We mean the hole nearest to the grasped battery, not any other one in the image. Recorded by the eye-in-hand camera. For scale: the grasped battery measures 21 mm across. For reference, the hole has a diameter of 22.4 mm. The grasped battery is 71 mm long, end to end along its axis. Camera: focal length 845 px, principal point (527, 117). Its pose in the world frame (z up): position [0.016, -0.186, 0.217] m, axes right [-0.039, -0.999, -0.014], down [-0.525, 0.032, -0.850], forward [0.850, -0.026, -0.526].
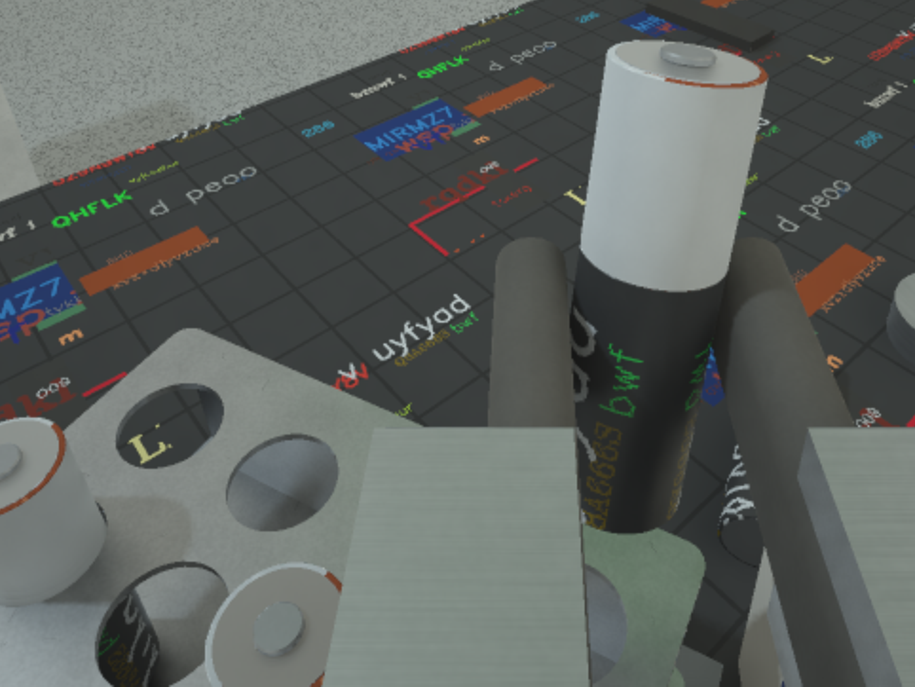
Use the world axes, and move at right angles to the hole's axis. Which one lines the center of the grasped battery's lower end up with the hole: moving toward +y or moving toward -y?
+y
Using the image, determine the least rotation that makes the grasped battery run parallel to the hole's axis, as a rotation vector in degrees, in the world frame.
[-7, -12, 0]
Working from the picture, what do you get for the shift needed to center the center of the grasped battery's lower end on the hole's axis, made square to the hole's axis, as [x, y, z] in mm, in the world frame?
[-3.8, 7.9, 0.0]
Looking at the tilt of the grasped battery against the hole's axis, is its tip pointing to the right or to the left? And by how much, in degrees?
6 degrees left
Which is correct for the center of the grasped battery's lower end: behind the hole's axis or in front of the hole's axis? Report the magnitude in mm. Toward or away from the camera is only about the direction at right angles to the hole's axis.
4.9 mm behind
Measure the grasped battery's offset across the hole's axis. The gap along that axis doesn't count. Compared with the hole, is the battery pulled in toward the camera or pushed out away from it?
Pushed out
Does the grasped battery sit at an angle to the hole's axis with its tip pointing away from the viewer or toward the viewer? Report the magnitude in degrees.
13 degrees toward
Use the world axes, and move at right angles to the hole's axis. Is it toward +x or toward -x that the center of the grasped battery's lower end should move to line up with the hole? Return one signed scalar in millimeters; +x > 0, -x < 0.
-3.8
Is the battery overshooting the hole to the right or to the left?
right
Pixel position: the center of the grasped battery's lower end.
(612, 483)
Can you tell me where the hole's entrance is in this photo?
(563, 620)
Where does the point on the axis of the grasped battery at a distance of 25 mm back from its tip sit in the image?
(636, 350)
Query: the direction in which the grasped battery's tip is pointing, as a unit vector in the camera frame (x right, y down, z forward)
[-0.11, 0.94, 0.33]
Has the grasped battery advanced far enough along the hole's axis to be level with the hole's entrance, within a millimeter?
no
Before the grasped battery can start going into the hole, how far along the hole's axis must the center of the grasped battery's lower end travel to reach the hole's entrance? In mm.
32.5 mm
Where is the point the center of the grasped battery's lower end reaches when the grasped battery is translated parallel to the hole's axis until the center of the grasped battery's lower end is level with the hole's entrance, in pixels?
(605, 596)
